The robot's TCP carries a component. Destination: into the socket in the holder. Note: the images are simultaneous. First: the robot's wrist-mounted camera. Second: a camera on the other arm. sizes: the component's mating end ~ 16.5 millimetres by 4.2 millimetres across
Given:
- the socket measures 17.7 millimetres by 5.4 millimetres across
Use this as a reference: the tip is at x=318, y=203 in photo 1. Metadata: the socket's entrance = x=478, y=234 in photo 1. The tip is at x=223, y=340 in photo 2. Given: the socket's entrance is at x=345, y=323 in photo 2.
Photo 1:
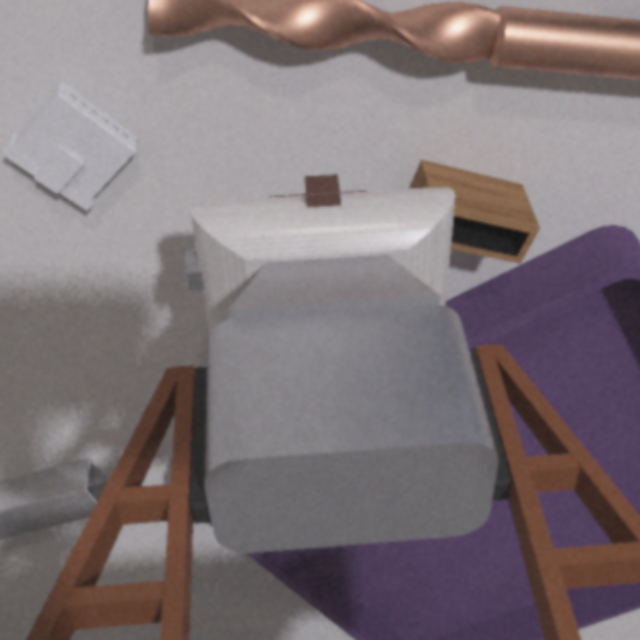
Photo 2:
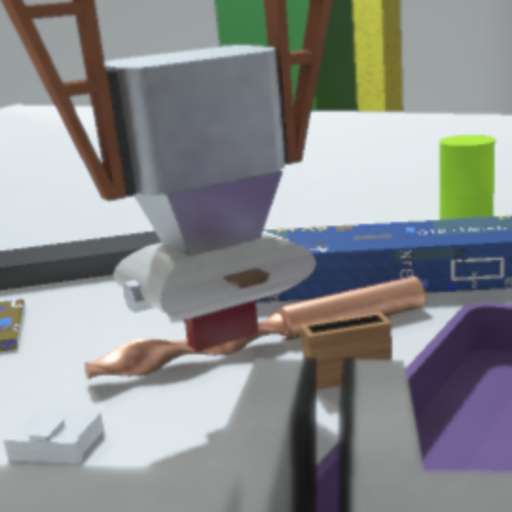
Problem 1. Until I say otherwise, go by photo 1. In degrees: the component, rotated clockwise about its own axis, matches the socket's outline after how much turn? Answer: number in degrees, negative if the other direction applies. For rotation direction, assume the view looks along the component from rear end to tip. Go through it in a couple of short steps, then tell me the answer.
Across its tip, its midline runs from x=270, y=206 to x=365, y=200
Matched to the socket, that would run from x=272, y=193 to x=362, y=213
So it's rolled about 19° counterclockwise
Answer: 19

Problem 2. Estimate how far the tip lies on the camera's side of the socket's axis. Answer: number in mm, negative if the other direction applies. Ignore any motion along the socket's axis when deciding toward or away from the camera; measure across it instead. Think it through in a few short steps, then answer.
Photo 1: tip at x=318, y=203, socket at x=478, y=234
Photo 2: tip at x=223, y=340, socket at x=345, y=323
Let g be the gap along the axis, d the offset away from photo 1's camera, and s the offset to the right in photo 1
s ≈ -25.3 mm
In photo 1 it looks -13.4 mm out along the axis: 0.62 g + 0.78 d + 0.1 s = -13.4
In photo 2 it looks -2.1 mm out along the axis: 0.93 g - 0.25 d + 0.27 s = -2.1
Solving: g = 1.1 mm, d = -14.8 mm
Answer: 14.8

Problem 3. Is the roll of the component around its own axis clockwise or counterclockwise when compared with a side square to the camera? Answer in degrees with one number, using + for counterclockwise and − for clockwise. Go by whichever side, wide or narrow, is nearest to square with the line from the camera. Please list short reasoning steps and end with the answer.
Across its tip, its midline runs from x=270, y=206 to x=365, y=200
Square to the camera, that would run from x=271, y=208 to x=365, y=197
So it's rolled about 4° clockwise
Answer: -4
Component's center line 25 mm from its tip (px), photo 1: x=329, y=301
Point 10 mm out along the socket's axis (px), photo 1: x=489, y=270
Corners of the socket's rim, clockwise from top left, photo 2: x=306, y=325, x=377, y=314, x=384, y=321, x=312, y=333
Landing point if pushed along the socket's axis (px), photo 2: x=224, y=344
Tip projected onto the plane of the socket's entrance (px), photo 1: x=317, y=199

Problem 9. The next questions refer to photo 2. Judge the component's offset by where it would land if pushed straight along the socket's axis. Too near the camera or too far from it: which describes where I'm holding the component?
Too near the camera.

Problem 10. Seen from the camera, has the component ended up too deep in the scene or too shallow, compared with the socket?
Too shallow
